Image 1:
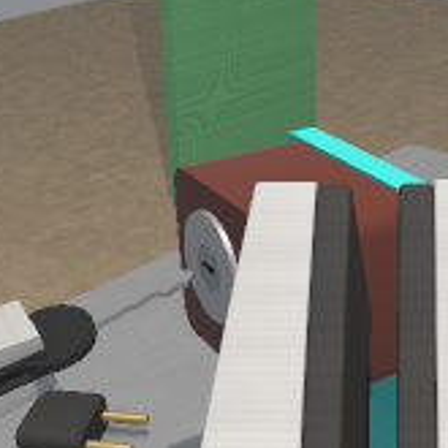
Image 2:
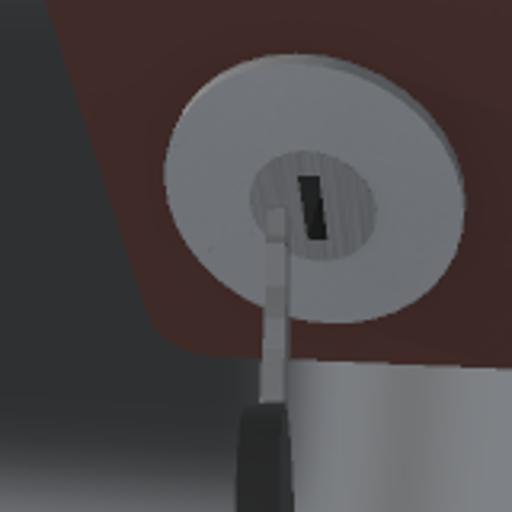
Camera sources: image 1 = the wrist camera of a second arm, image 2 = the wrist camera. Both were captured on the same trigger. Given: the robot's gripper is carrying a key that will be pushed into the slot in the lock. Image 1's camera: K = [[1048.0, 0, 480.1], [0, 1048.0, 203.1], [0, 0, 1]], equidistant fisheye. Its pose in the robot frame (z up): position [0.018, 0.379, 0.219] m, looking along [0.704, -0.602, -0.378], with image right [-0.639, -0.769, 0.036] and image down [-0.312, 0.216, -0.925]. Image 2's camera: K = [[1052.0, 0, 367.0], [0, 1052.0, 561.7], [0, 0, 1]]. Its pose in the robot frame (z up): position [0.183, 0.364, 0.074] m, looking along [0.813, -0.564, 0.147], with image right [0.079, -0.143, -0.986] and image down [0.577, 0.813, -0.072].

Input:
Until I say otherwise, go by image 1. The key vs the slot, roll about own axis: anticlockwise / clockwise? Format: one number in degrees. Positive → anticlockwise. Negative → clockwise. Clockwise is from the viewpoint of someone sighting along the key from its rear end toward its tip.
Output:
-5

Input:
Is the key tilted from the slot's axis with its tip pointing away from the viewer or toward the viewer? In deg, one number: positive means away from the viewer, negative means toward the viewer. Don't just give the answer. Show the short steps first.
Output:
If it were straight, the key would be seen about 69° from end-on
It's seen about 75° from end-on
Its rear end leans 75 - 69 = 6° away from the viewer, so its tip points toward the viewer
=> -6

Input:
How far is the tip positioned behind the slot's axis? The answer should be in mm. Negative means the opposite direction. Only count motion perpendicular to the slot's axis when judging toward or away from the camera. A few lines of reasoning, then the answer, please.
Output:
Image 1: tip at [192, 274], slot at [208, 268]
Image 2: tip at [279, 214], slot at [313, 208]
Let g be the gap along the axis, d the offset away from image 1's camera, and s the offset downward in image 1
s ≈ 0.5 mm
In image 1 it looks 4.6 mm out along the axis: 0.93 g + 0.37 d = 4.6
In image 2 it looks -3.0 mm across the axis (right is positive): 0.74 d + 0.68 s = -3.0
Solving: g = 6.7 mm, d = -4.5 mm
=> -4.5

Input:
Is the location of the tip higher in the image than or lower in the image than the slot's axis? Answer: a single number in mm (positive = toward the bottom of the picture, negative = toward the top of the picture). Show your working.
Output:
Tip at [192, 274], slot at [208, 268]
Gap along the axis ≈ 6.8 mm
Pushed straight in, it lands at [215, 268]
Its miss has a component of 1.9 px toward the bottom of the picture
Scale that way ≈ 3.8 px/mm
Offset = 1.9 / 3.8 = 0.5 mm
=> 0.5
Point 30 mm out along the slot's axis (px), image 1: [104, 296]
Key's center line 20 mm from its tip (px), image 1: [123, 305]
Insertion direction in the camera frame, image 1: [0.77, -0.22, 0.60]
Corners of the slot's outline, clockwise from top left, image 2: [297, 175], [319, 175], [327, 239], [307, 239]
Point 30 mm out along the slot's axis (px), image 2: [253, 423]
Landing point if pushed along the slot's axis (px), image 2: [292, 172]

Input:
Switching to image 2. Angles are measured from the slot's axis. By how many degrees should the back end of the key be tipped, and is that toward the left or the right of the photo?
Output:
10°, toward the left.

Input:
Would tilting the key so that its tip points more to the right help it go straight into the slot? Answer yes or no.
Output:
yes
